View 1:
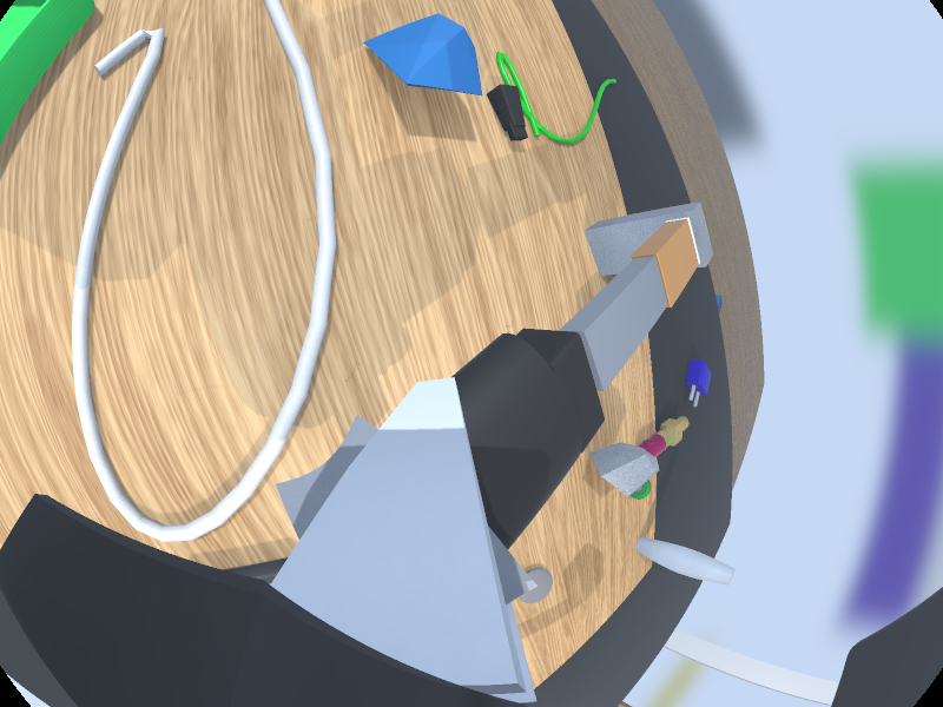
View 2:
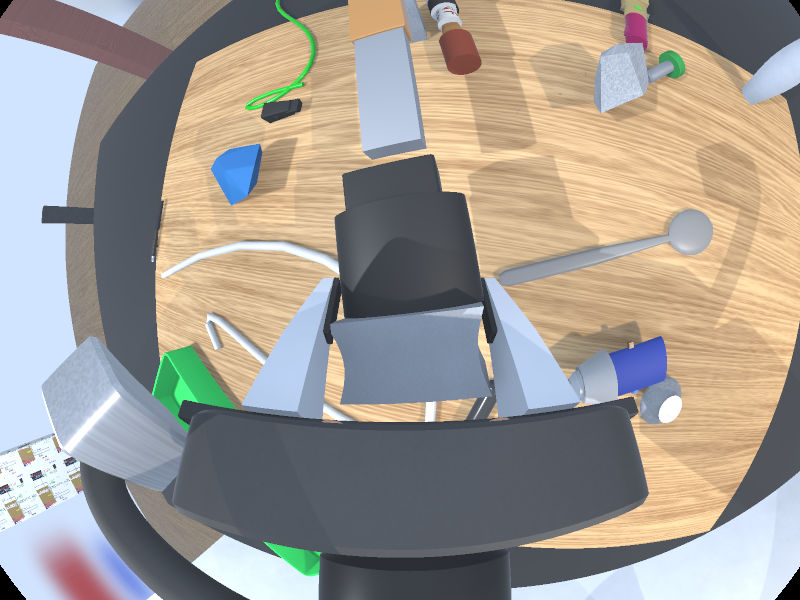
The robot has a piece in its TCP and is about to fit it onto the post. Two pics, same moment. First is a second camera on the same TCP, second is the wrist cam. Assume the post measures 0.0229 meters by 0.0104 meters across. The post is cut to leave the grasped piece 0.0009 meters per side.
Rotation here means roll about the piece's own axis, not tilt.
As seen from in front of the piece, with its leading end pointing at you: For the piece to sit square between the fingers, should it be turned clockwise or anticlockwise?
Anticlockwise

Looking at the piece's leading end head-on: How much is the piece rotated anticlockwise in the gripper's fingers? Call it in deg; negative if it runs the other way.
-12

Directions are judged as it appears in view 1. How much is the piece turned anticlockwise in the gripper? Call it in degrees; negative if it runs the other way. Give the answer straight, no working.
12
